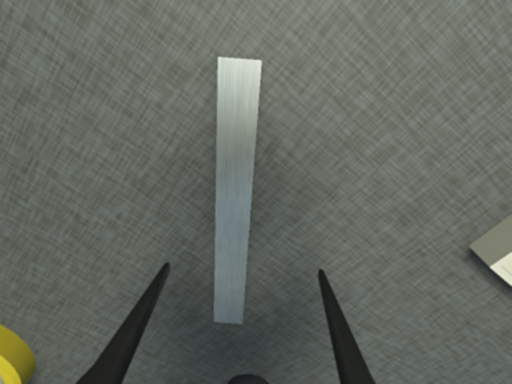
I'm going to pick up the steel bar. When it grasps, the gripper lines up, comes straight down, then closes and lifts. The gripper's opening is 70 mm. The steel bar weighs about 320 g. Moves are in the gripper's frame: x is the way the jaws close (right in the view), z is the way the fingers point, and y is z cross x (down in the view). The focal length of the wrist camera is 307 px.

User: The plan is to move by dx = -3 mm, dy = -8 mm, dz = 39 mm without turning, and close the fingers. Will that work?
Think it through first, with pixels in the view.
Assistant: Open fingertips: (182, 210) and (304, 215)
Their height above the table: 7 mm
Way in: clear.
The fingers overlap it by 6 mm from their tips.
Width at the pads: 18 mm
Once gripped, the pads press on it head-on.
Weight: about 320 g
Center of mass: (233, 213), 0 mm horizontally from the middle of where it's gripped
The pads can hold that.
Answer: Yes

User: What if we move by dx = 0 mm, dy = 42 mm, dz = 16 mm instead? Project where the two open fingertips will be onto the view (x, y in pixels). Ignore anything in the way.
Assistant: (184, 305) and (305, 310)

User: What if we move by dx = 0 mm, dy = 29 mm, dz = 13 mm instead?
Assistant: (182, 291) and (308, 296)

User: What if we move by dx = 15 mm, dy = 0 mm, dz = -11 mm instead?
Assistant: (196, 284) and (355, 291)

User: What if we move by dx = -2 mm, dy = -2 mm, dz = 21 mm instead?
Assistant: (176, 237) and (307, 242)

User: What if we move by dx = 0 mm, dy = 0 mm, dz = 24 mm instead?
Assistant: (182, 237) and (311, 242)

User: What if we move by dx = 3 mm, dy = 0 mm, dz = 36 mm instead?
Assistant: (193, 225) and (313, 230)
